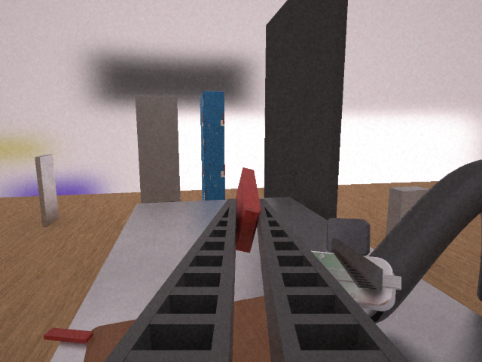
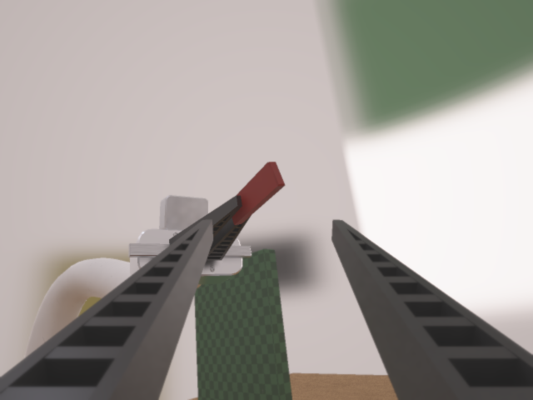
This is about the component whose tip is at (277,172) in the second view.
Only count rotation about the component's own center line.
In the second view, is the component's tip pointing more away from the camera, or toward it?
toward
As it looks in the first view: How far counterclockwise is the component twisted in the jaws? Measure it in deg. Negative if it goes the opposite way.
-13
